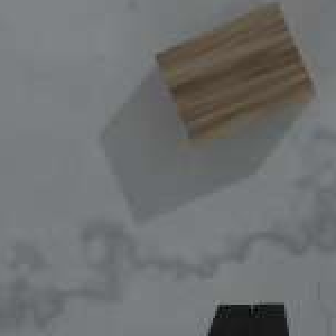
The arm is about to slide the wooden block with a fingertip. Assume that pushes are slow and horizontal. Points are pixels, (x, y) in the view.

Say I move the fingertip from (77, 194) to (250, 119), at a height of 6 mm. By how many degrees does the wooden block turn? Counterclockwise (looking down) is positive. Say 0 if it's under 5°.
45
